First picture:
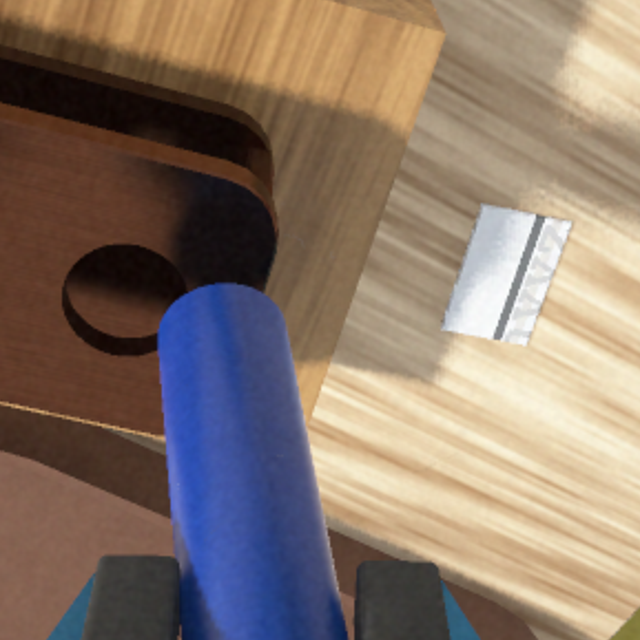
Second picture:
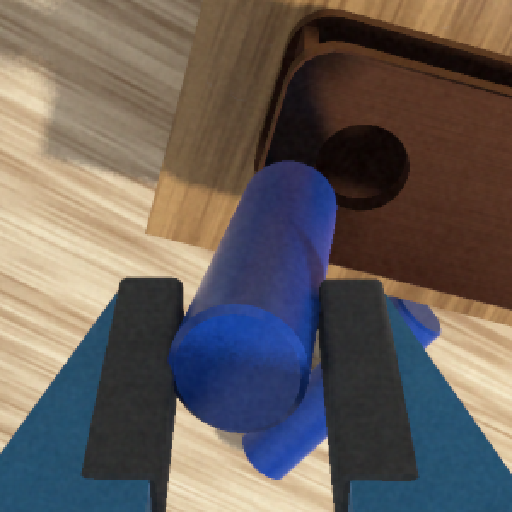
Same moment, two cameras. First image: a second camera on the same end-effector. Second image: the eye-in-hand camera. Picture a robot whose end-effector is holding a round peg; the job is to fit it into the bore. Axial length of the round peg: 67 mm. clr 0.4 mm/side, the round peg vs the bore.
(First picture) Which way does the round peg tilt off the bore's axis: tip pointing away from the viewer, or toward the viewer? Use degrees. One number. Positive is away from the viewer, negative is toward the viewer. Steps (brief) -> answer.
If it were straight, the round peg would be seen about 29° from end-on
It's seen about 37° from end-on
Its back end leans 37 - 29 = 8° away from the viewer, so its tip points toward the viewer
So: -8
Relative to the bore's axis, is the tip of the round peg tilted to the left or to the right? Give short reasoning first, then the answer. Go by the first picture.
Tip at (221, 332)
50 mm back along its center line: (262, 624)
If it were straight, that would be at (218, 573)
The difference has a component of 50.6 px to the right
At about 9.84 px/mm, that's 50.6 / 9.84 = 5.1 mm
Its back end leans asin(5.1 / 50) = 6° that way, so its tip points to the left
So: left
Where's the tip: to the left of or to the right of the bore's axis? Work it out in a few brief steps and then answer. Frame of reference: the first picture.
Tip at (221, 332), bore at (125, 301)
Gap along the axis ≈ 12.6 mm
Pushed straight in, it lands at (222, 288)
Its miss has a component of 95.6 px to the right
Scale that way ≈ 7.2 px/mm
Offset = 95.6 / 7.2 = 13.3 mm
So: right
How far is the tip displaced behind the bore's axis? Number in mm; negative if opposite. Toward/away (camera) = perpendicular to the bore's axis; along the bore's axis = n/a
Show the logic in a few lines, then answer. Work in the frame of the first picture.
The first picture: tip at (221, 332), bore at (125, 301)
The second picture: tip at (289, 205), bore at (362, 168)
Let g be the gap along the axis, d the offset away from the first picture's camera, and s the offset to the right in the first picture
s ≈ 13.3 mm
In the first picture it looks 2.0 mm out along the axis: 0.47 g + 0.88 d - 0.07 s = 2.0
In the second picture it looks 4.7 mm out along the axis: 0.41 g - 0.88 d - 0.25 s = 4.7
Solving: g = 12.5 mm, d = -3.3 mm
So: -3.3
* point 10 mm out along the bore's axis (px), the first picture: (120, 336)
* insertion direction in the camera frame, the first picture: [-0.02, -0.55, 0.84]
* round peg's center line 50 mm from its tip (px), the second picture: (254, 316)
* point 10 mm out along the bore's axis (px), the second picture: (365, 190)
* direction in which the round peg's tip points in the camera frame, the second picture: [0.12, -0.31, 0.94]
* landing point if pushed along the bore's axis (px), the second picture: (290, 176)
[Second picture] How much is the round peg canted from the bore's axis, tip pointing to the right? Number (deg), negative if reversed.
4
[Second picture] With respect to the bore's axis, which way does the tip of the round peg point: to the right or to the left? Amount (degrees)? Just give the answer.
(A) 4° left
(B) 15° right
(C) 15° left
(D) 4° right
D
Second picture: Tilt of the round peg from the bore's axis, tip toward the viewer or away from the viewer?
away
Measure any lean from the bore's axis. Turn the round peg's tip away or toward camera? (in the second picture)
toward
